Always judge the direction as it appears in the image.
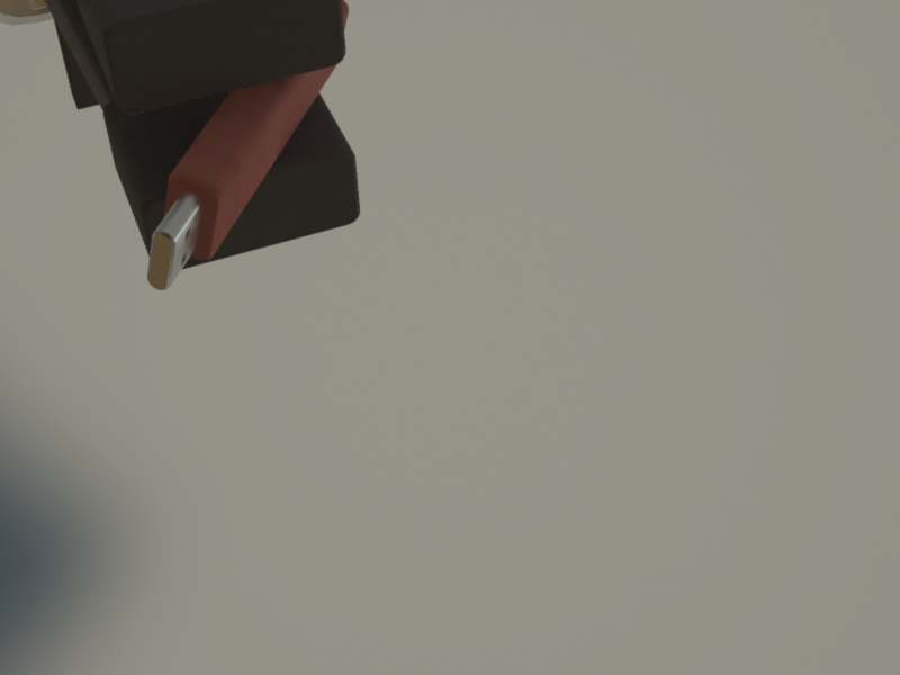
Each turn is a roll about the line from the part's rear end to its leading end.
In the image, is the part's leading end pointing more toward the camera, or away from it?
Toward
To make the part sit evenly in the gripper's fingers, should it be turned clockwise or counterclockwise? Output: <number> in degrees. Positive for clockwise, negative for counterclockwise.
-15
